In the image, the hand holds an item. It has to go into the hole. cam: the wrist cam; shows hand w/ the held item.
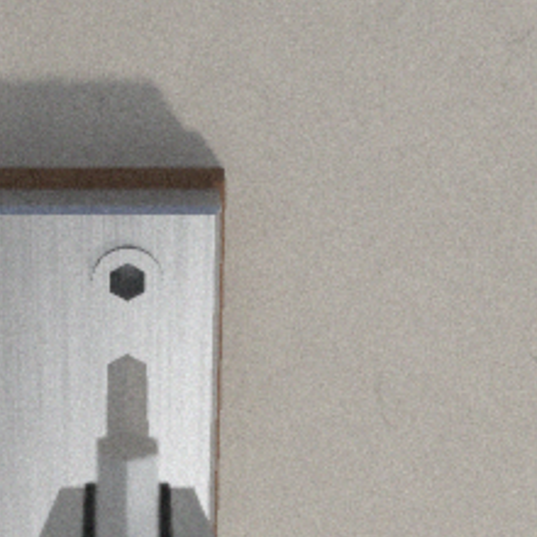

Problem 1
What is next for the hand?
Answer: It's lined up and straight, so push it straight in.
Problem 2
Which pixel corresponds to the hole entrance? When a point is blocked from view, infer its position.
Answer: (127, 282)
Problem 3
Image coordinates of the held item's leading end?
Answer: (127, 373)
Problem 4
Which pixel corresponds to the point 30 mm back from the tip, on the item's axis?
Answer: (127, 495)
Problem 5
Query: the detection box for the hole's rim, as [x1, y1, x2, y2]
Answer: [109, 263, 145, 300]
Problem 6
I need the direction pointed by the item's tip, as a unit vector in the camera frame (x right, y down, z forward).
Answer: [0.00, -0.40, 0.92]
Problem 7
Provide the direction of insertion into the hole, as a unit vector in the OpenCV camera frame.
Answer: [0.00, -0.39, 0.92]
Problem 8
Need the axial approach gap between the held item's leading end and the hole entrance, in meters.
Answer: 0.0300 m
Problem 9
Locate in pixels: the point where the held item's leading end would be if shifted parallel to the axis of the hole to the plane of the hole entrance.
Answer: (126, 282)
